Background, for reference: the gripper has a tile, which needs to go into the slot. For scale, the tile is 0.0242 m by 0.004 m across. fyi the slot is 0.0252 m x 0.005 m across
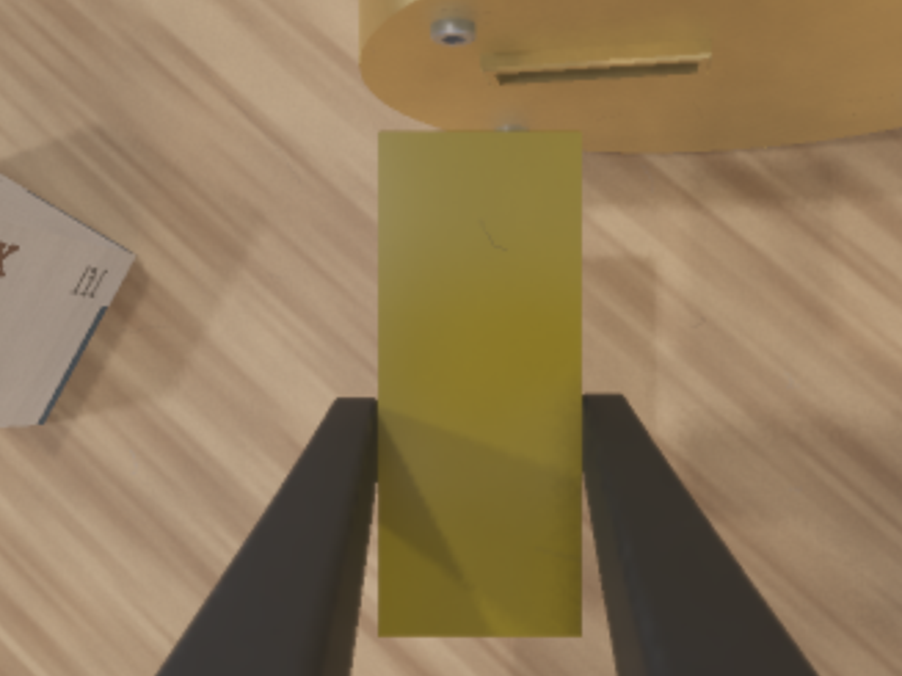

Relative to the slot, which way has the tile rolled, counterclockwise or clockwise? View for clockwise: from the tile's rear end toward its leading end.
clockwise
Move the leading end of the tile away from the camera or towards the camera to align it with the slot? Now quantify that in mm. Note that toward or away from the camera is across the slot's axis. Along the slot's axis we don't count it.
away, 5.7 mm
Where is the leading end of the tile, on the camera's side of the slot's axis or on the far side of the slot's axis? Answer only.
camera's side
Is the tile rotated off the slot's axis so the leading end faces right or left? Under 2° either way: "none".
none
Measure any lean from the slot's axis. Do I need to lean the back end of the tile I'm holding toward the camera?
Yes.
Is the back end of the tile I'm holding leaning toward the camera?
No.
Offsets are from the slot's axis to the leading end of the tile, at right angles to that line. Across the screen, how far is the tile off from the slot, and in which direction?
14.4 mm to the left
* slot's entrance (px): [596, 73]
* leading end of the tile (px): [480, 133]
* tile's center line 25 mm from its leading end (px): [479, 341]
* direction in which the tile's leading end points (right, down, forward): [0.00, -1.00, 0.01]
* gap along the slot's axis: 8.7 mm
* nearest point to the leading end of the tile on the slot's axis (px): [597, 141]
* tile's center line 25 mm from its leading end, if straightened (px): [482, 341]
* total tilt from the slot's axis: 2°
